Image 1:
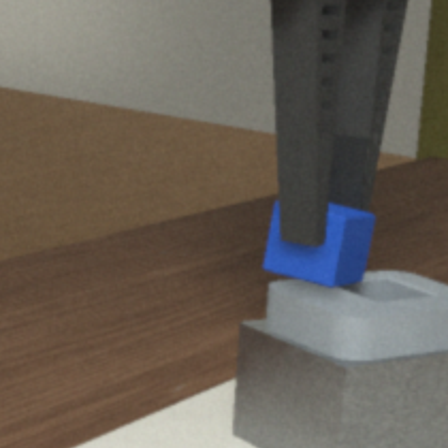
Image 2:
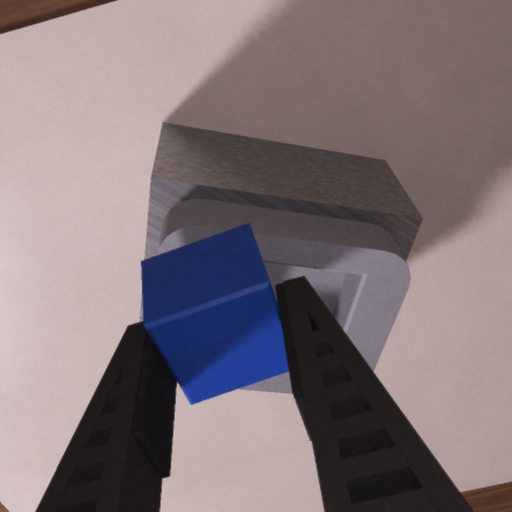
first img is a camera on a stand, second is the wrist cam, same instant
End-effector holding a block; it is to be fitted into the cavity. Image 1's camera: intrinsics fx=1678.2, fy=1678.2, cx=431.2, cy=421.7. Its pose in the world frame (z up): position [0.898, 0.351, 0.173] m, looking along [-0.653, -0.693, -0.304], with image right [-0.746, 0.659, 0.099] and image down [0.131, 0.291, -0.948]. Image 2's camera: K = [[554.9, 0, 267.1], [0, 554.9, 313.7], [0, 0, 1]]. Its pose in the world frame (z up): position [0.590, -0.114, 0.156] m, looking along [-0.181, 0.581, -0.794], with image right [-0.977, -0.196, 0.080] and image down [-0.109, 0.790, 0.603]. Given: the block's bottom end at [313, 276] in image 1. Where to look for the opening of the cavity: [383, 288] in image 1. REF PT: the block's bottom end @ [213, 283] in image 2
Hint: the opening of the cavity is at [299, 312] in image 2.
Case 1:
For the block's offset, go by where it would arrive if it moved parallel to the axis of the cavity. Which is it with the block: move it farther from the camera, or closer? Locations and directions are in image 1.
Move it farther from the camera, 8 mm.
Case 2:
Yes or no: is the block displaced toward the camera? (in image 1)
Yes
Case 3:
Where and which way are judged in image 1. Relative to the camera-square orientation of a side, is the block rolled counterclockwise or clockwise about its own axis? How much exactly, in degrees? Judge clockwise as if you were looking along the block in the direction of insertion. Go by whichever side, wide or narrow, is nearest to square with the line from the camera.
Clockwise, 23°
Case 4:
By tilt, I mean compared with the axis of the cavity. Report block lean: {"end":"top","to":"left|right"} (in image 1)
{"end":"top","to":"right"}
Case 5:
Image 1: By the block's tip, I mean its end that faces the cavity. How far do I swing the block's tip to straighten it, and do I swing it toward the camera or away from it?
4°, away from the camera
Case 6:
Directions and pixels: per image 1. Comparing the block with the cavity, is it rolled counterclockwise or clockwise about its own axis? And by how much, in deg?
Counterclockwise, 27°
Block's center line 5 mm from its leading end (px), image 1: [316, 260]
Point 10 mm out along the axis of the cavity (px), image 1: [386, 257]
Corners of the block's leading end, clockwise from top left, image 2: [145, 260], [246, 224], [274, 303], [184, 334]
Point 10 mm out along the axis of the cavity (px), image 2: [305, 339]
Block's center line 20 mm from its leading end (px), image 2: [226, 343]
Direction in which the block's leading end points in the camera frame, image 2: [-0.20, -0.62, 0.76]
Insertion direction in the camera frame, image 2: [-0.08, -0.60, 0.79]
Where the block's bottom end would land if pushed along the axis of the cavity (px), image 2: [213, 273]
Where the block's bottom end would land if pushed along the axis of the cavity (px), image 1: [312, 288]
